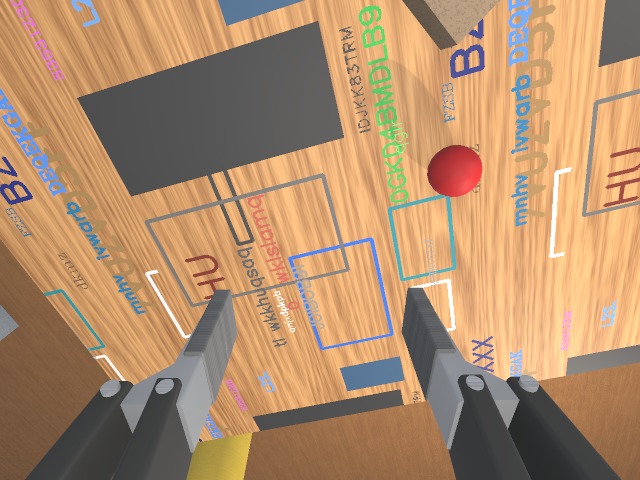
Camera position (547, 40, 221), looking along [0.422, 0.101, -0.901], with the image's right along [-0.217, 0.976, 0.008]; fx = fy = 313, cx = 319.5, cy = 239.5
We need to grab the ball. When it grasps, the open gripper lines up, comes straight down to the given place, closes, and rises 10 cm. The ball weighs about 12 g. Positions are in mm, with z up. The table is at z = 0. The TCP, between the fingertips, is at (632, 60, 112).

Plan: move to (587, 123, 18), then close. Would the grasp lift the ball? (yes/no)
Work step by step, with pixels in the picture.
Open fingertips: (370, 184) and (482, 183)
Their height above the table: 18 mm
Way in: clear.
The fingers overlap it by 15 mm from their tips.
Width at the pads: 32 mm
Once gripped, the pads press on it about 10° from head-on.
Weight: about 12 g
Center of mass: (453, 171), 7 mm horizontally from the middle of where it's gripped
The pads can hold that.
Answer: yes

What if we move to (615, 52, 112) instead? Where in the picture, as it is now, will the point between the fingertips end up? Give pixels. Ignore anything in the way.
(309, 275)

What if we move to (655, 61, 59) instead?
(312, 286)
